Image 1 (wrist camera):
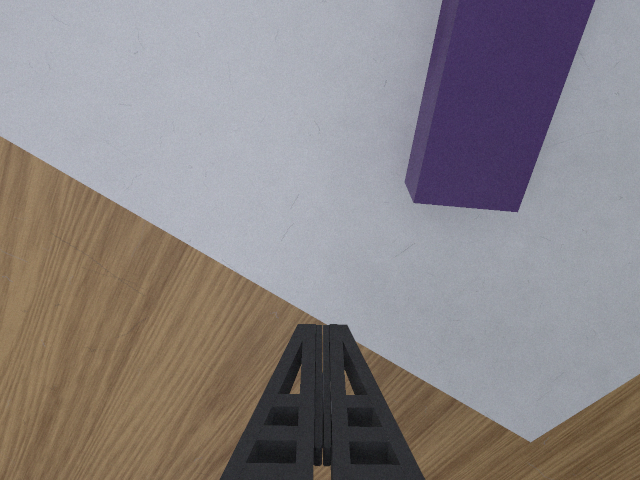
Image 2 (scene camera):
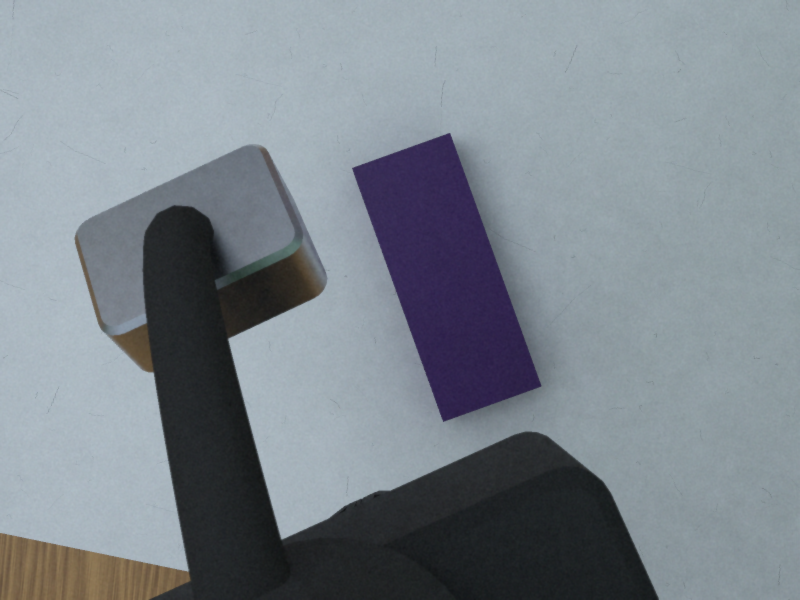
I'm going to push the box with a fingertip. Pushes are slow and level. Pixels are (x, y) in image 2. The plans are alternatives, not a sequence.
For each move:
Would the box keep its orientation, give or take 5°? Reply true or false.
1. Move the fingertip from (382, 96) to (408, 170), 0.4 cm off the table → true
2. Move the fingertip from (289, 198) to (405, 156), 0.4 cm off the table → false
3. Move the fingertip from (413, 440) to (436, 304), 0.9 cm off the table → false
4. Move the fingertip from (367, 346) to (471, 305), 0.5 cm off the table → false
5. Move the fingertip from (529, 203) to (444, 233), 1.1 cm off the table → false
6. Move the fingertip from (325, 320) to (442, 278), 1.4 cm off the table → true
